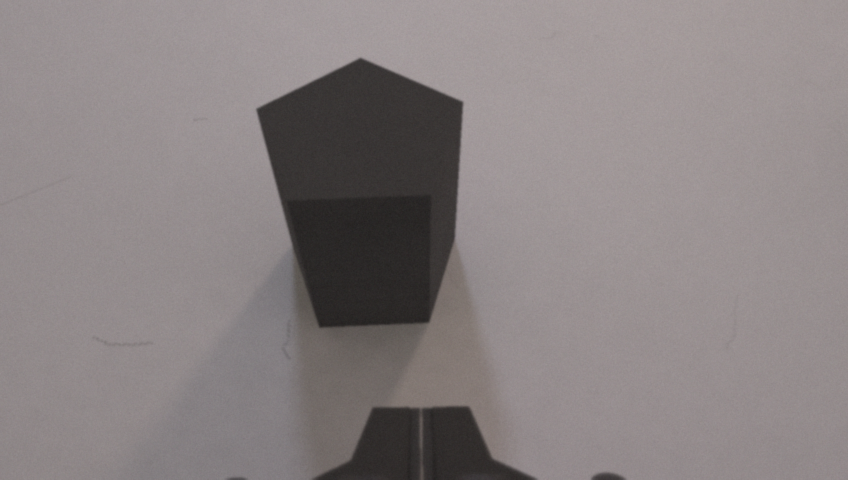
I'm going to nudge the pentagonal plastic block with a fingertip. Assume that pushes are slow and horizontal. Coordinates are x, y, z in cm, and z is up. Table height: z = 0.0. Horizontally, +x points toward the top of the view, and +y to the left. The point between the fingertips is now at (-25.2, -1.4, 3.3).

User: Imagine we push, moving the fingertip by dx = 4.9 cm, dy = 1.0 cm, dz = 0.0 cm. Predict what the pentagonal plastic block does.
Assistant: It slides along with almost no turn.

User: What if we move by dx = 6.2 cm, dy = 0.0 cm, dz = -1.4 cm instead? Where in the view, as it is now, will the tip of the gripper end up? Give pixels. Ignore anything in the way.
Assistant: (422, 201)

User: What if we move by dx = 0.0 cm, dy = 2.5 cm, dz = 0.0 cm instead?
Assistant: (257, 450)
